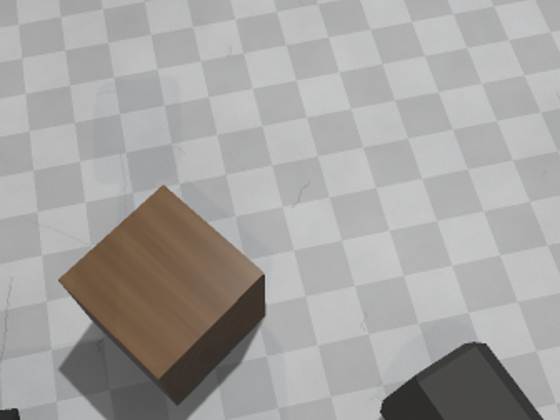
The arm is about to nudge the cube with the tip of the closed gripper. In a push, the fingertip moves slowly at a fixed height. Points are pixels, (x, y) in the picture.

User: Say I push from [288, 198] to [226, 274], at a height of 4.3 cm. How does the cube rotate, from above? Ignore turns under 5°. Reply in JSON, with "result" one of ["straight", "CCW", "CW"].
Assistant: {"result": "CW"}
